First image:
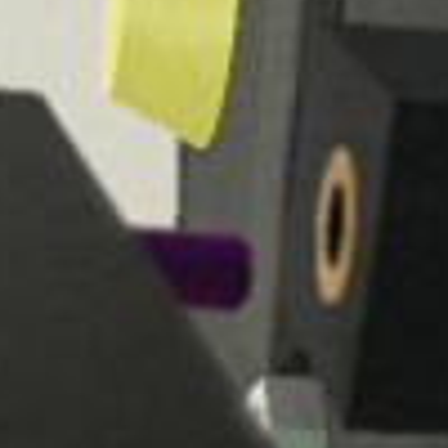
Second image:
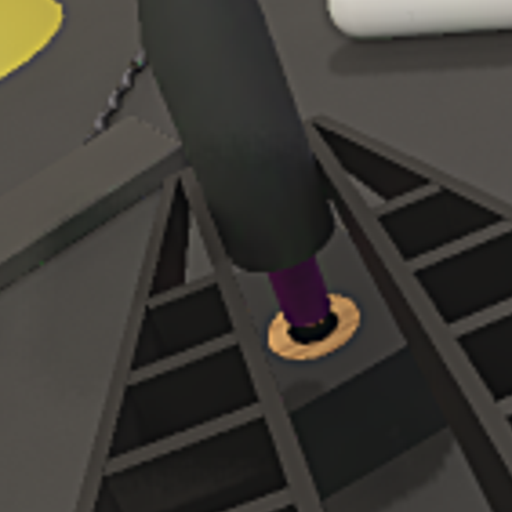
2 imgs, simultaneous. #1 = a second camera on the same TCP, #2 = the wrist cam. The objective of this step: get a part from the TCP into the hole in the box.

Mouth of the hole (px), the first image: [335, 225]
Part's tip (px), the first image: [248, 273]
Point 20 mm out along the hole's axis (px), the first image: [52, 205]
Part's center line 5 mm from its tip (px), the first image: [173, 268]
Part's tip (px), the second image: [309, 315]
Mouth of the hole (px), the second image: [313, 326]
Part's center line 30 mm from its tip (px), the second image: [222, 81]
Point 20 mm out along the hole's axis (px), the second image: [263, 188]
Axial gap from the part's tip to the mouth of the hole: 0.0070 m
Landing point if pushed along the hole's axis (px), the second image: [325, 361]
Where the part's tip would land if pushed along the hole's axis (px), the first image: [351, 279]
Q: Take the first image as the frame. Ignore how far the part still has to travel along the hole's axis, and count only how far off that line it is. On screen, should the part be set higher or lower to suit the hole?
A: higher
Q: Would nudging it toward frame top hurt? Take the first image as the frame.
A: No
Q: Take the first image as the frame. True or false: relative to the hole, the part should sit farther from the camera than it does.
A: True
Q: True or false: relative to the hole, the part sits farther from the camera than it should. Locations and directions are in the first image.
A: False
